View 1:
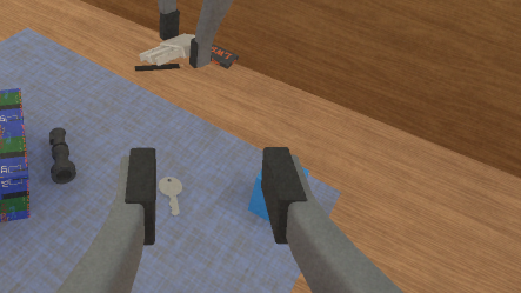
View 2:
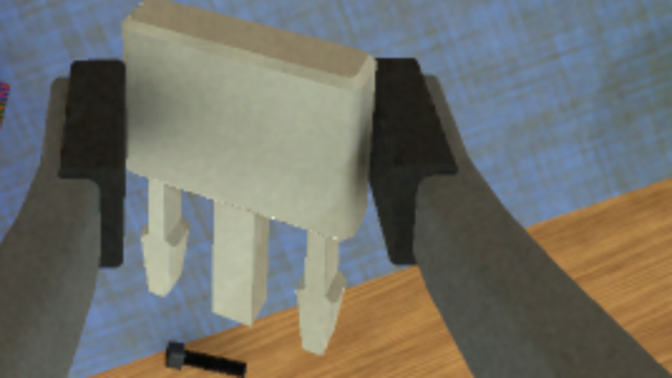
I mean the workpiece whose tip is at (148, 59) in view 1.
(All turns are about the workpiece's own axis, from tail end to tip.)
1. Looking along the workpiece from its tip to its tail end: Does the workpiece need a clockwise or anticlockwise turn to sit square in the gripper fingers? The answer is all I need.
clockwise
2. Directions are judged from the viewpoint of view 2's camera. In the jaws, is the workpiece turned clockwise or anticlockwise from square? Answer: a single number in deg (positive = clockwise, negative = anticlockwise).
27
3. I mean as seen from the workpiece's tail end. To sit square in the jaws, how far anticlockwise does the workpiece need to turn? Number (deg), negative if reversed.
27
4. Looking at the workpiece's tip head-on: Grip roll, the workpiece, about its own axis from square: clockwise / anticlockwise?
anticlockwise
